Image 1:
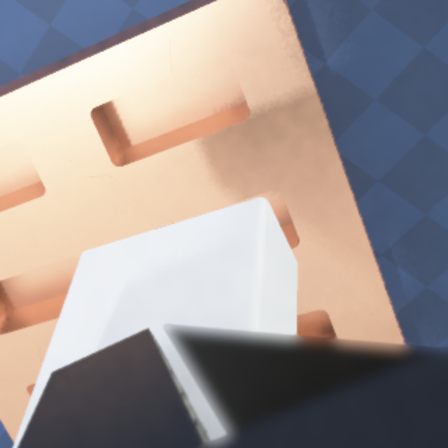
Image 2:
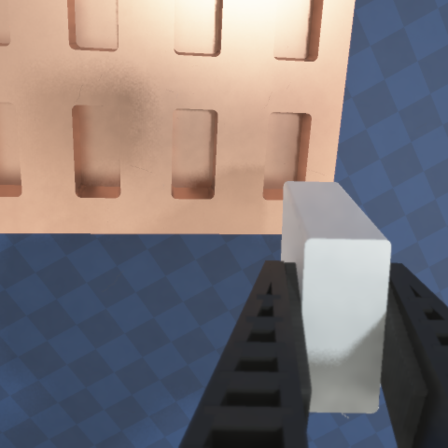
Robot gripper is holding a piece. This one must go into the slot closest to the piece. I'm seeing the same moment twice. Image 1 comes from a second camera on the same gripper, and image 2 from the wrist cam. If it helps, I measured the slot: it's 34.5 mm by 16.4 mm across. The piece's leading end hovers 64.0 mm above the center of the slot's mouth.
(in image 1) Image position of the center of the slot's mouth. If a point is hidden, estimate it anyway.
(168, 113)
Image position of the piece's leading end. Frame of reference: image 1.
(184, 259)
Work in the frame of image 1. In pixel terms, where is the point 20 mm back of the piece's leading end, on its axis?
(168, 342)
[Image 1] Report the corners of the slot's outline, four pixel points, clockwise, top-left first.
(87, 110), (227, 52), (252, 117), (114, 169)
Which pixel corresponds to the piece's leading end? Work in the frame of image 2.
(309, 241)
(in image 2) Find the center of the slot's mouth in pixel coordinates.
(286, 157)
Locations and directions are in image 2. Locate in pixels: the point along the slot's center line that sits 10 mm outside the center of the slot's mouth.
(292, 165)
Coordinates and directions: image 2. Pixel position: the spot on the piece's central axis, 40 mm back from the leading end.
(334, 307)
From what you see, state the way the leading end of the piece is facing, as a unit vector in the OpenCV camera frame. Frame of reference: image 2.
[0.00, -0.20, 0.98]
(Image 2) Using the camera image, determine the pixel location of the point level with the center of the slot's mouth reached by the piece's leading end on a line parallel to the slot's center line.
(267, 171)
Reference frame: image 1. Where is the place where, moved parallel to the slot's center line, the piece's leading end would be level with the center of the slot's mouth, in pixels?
(202, 130)
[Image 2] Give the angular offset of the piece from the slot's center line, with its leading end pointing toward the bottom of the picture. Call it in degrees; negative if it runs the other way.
6.7
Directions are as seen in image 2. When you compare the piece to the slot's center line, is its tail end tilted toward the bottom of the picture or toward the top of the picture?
Up
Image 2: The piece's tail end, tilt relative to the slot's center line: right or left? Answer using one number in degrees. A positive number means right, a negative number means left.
-7.4
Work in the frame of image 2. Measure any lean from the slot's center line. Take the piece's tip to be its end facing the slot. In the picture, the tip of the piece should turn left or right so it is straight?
left
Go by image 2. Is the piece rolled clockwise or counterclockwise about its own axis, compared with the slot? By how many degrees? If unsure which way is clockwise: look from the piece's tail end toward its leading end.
Counterclockwise, 1.9 deg
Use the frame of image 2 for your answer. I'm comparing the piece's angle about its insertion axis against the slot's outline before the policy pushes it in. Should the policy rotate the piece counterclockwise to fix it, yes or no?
No.
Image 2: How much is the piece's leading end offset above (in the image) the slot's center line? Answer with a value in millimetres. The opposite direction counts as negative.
-5
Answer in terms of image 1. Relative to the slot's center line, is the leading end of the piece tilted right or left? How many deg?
Right, 1.2 deg
